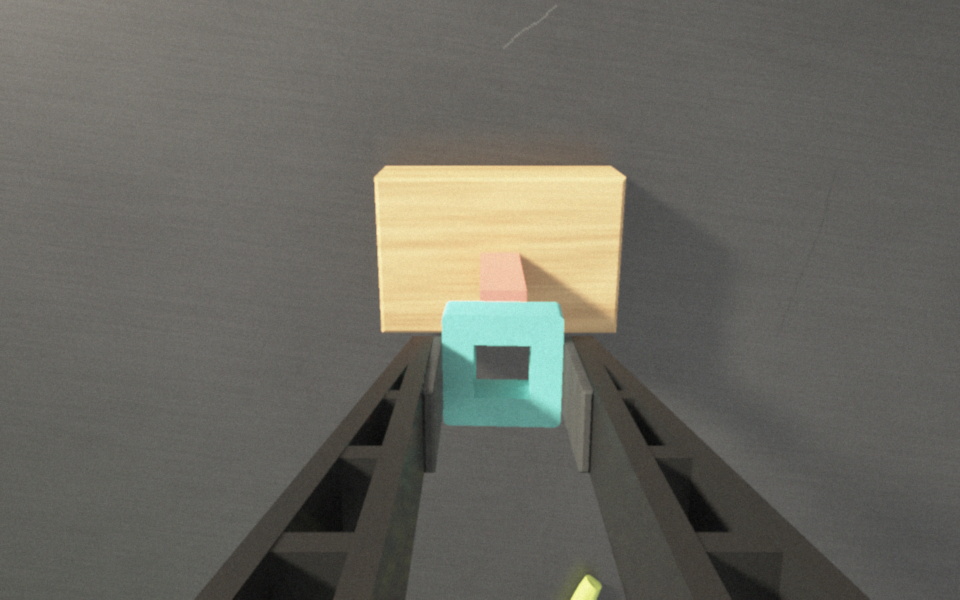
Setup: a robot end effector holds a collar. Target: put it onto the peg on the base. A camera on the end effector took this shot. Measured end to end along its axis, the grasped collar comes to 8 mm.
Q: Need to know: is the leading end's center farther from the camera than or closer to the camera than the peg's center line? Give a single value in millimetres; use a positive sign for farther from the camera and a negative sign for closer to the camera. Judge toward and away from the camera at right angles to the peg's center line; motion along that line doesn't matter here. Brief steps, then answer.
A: Leading end at [502, 354], peg at [503, 312]
Gap along the axis ≈ 12.3 mm
Pushed straight on, it lands at [500, 330]
Its miss has a component of 18.1 px farther from the camera
Scale that way ≈ 4.68 px/mm
Offset = 18.1 / 4.68 = 3.9 mm
Answer: +3.9

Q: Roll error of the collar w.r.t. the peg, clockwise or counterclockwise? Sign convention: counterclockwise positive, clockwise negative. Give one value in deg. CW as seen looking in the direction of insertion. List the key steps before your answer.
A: Across its leading end, its midline runs from [446, 353] to [559, 355]
Matched to the peg, that would run from [446, 353] to [559, 355]
So it's rolled about 0°
Answer: 0

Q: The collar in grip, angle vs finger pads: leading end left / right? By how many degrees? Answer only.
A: Right, 3°
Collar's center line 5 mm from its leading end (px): [502, 364]
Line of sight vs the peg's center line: 19°
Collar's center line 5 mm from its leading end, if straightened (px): [503, 365]
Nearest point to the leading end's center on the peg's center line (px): [505, 334]
